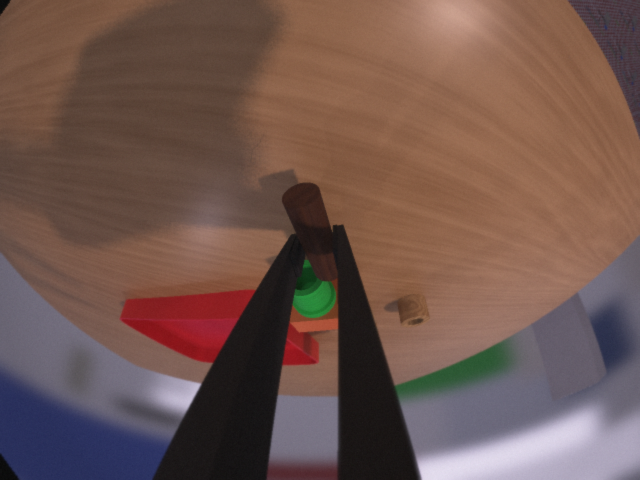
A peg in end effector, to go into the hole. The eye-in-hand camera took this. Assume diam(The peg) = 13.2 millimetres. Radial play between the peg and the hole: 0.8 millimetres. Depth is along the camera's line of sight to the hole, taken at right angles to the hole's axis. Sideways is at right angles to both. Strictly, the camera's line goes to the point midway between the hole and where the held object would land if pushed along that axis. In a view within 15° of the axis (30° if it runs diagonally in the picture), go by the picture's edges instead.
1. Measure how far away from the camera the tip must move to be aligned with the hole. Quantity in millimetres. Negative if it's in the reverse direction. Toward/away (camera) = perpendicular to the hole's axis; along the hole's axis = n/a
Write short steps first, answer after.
Tip at [328, 269], hole at [303, 277]
Gap along the axis ≈ 6.2 mm
Pushed straight in, it lands at [331, 276]
Its miss has a component of 10.8 px closer to the camera
Scale that way ≈ 1.68 px/mm
Offset = 10.8 / 1.68 = 6.4 mm
=> 6.4
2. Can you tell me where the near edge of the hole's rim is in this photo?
[307, 288]
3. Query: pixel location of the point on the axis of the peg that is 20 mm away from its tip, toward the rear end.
[318, 242]
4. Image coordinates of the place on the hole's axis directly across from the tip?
[299, 270]
